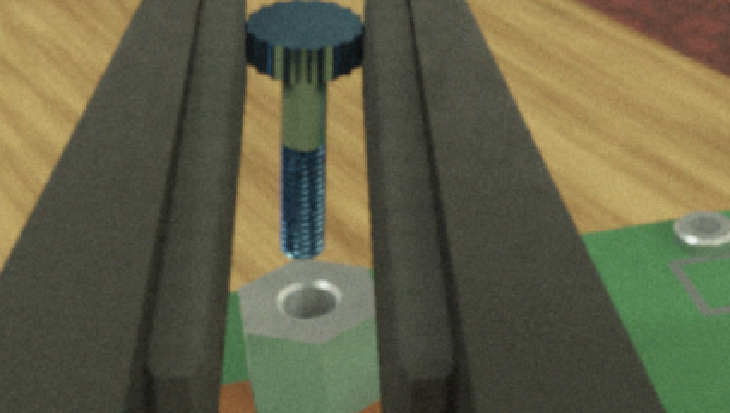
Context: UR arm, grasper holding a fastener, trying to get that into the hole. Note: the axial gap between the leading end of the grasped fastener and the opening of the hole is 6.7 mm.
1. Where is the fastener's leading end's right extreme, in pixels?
(325, 247)
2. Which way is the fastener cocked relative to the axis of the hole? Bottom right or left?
Left
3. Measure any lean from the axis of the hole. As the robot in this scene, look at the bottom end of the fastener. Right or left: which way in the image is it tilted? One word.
left
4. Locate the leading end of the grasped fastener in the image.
(302, 248)
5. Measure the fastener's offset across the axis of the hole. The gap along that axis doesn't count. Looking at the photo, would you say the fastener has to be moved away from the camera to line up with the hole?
Yes
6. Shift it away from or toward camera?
Away
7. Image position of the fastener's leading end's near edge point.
(303, 261)
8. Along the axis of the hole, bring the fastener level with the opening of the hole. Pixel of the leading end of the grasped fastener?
(311, 333)
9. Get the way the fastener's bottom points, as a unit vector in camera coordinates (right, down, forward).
[-0.02, 0.89, 0.45]
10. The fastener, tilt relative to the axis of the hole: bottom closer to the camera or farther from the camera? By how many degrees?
1 deg farther
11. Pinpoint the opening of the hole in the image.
(308, 299)
